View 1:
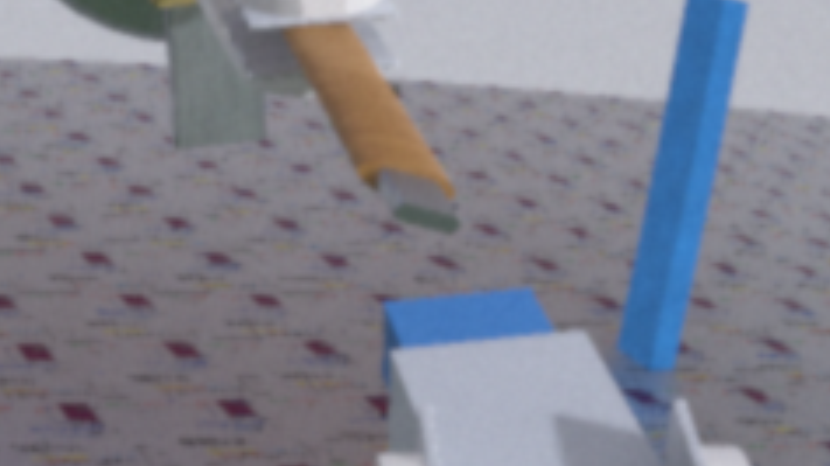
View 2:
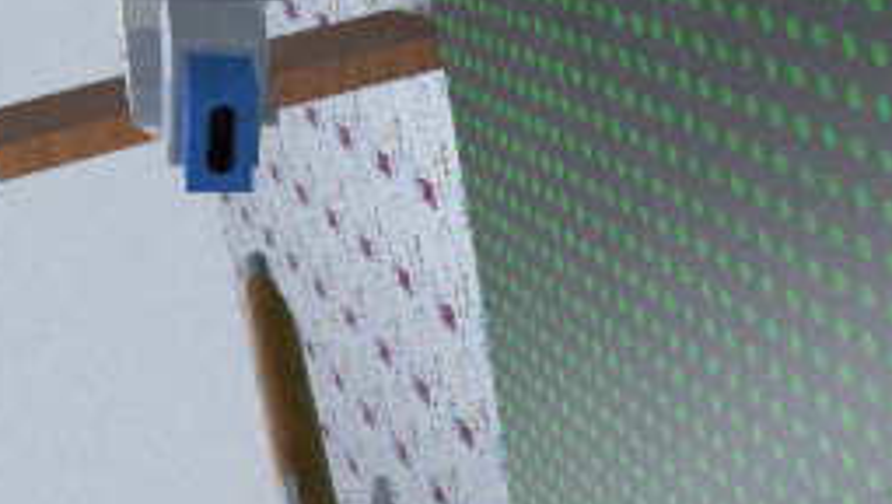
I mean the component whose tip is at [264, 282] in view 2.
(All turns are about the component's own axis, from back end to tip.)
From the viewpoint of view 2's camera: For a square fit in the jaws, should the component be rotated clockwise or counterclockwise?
Clockwise
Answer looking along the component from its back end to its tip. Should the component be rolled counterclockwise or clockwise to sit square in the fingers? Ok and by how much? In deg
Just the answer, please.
Clockwise, 22.2°
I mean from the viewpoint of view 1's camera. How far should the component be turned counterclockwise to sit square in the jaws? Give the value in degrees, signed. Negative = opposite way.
22.2
